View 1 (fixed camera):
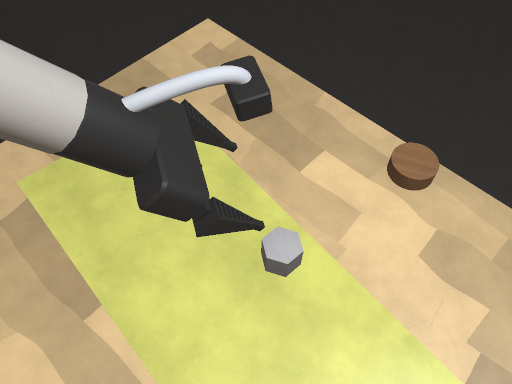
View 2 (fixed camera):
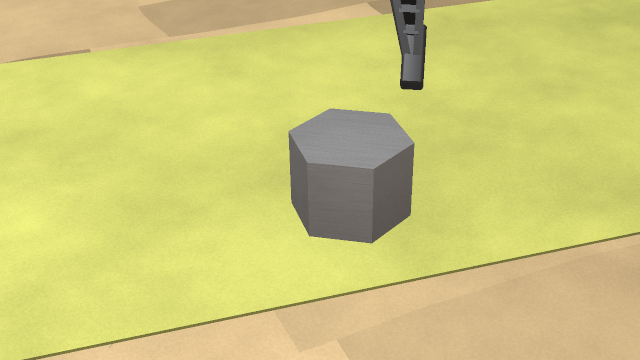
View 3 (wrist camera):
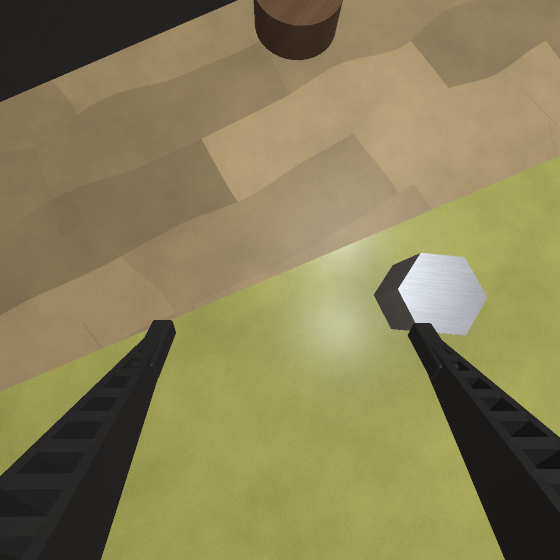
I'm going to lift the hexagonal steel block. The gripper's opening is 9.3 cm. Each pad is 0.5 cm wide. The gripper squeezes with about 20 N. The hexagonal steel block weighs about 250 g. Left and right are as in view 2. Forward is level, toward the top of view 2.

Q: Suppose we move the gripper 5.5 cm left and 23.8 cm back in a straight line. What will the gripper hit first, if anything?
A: Nothing
